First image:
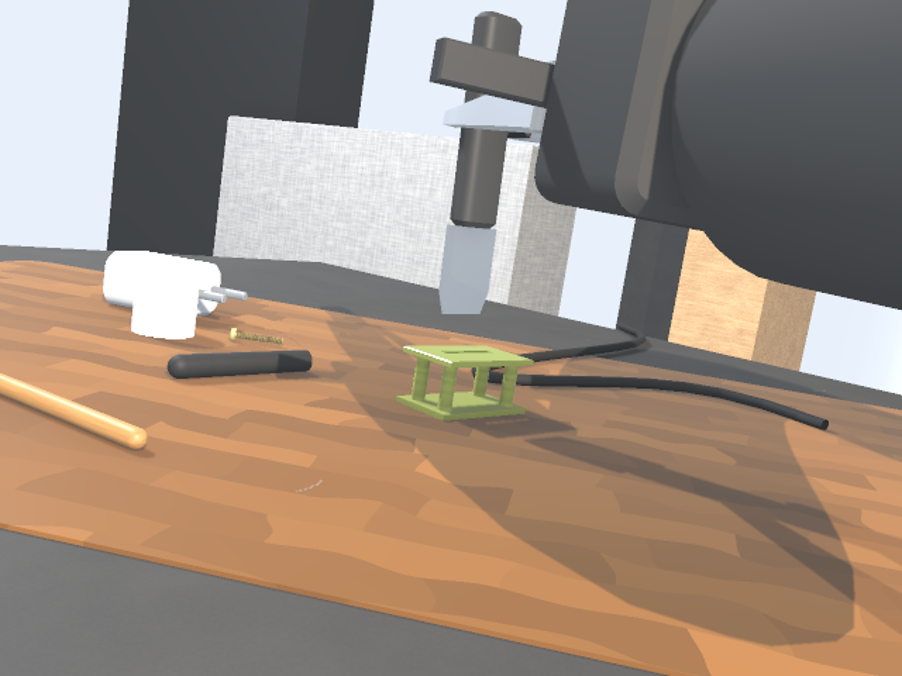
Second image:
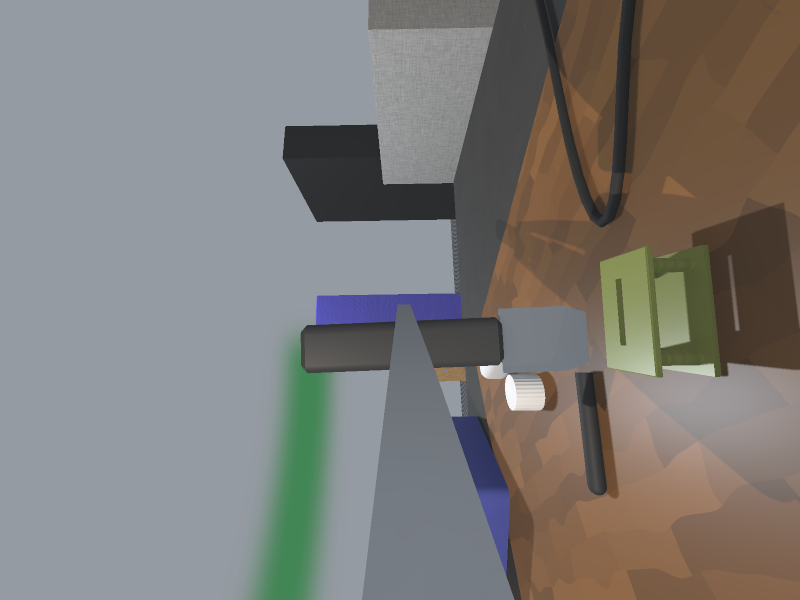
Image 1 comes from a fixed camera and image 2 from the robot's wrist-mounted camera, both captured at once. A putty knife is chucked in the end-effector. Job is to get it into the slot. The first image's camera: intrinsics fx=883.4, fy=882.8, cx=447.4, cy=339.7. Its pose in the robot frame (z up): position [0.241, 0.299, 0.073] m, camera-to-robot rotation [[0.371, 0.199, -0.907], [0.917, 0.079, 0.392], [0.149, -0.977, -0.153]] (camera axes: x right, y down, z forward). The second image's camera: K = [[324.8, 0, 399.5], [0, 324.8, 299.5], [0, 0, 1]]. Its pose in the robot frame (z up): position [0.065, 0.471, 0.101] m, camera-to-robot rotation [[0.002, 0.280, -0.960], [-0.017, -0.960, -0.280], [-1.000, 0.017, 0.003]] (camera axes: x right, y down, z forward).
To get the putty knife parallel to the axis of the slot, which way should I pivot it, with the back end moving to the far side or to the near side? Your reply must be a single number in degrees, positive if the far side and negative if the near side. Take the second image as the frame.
-1
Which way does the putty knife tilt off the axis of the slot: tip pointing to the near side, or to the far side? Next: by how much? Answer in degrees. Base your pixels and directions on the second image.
near side, 1°
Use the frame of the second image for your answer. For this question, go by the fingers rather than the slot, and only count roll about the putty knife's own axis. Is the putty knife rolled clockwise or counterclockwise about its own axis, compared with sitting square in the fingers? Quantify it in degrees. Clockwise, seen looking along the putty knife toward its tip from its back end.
counterclockwise, 23°
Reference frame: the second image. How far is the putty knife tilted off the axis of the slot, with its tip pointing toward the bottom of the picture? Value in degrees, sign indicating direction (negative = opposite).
-2
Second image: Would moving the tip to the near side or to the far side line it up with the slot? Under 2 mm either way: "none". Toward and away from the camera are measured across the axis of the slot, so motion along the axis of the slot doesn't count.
far side
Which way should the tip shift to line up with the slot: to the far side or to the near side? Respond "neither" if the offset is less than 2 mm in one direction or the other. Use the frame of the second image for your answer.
far side
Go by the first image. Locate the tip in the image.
[461, 314]
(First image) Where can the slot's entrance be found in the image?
[467, 352]
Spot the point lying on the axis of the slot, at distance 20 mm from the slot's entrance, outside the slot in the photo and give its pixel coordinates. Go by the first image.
[475, 298]
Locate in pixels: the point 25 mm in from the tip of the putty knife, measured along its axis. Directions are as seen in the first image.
[470, 243]
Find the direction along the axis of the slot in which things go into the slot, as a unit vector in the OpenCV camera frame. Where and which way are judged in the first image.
[-0.15, 0.98, 0.15]
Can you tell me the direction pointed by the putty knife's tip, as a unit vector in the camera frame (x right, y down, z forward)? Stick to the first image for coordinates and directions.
[-0.12, 0.98, 0.16]
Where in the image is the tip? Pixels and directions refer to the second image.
[587, 336]
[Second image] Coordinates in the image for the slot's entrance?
[620, 311]
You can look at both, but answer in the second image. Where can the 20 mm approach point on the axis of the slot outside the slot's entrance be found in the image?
[566, 312]
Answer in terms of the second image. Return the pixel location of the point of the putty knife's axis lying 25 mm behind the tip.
[516, 339]
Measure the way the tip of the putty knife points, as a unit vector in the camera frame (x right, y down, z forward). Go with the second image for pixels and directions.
[1.00, -0.04, -0.01]
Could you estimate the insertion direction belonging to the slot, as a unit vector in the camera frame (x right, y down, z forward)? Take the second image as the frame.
[1.00, -0.02, 0.00]
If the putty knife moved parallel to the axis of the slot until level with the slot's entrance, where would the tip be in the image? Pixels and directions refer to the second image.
[627, 336]
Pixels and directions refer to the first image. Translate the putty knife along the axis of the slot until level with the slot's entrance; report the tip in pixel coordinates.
[455, 353]
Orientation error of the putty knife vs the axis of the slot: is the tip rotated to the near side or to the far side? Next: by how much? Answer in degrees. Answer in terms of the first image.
far side, 1°
